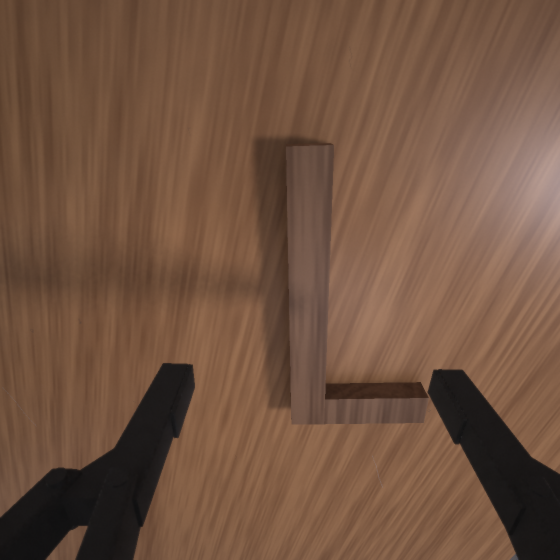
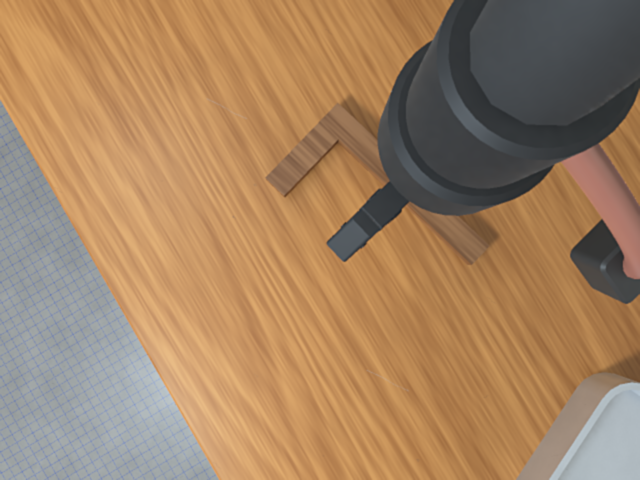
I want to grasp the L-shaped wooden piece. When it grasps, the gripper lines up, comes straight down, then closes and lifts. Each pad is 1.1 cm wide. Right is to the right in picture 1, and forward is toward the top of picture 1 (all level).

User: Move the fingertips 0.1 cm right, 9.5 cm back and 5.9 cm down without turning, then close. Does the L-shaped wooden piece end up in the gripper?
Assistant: No

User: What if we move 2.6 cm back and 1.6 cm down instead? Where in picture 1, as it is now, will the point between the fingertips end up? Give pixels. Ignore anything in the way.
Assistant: (307, 399)

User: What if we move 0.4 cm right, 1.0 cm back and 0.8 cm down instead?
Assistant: (320, 383)

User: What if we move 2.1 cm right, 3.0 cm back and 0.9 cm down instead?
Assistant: (356, 417)

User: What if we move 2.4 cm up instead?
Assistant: (317, 431)

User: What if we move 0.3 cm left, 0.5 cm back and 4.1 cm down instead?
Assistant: (298, 328)

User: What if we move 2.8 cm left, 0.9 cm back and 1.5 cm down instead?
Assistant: (243, 369)

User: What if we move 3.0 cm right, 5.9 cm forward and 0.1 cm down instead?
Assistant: (420, 225)
